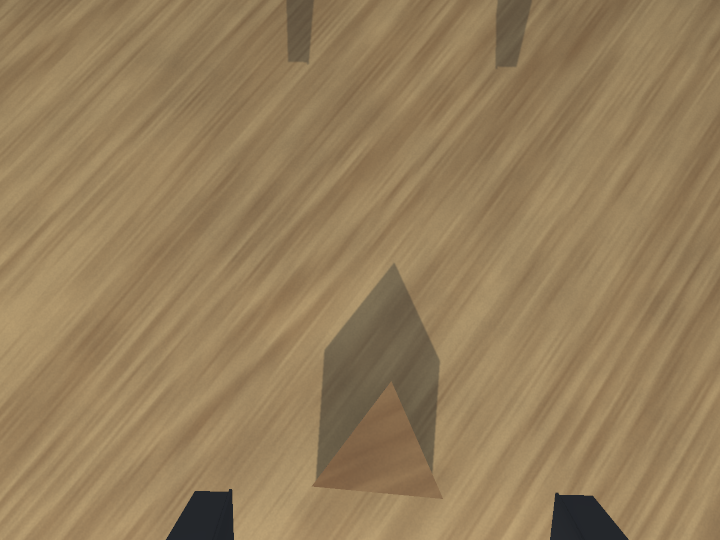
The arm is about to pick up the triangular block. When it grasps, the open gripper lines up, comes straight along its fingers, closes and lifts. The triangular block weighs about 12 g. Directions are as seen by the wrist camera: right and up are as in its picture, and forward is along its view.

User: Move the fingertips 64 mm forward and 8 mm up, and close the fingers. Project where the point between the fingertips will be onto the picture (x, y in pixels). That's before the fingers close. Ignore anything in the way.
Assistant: (382, 410)

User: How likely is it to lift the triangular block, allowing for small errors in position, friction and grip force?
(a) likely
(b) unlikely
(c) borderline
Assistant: b

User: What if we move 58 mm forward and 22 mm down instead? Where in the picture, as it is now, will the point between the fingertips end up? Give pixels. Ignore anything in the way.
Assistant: (383, 513)

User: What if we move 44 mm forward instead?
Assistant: (384, 454)

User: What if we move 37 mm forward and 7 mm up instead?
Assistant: (386, 437)
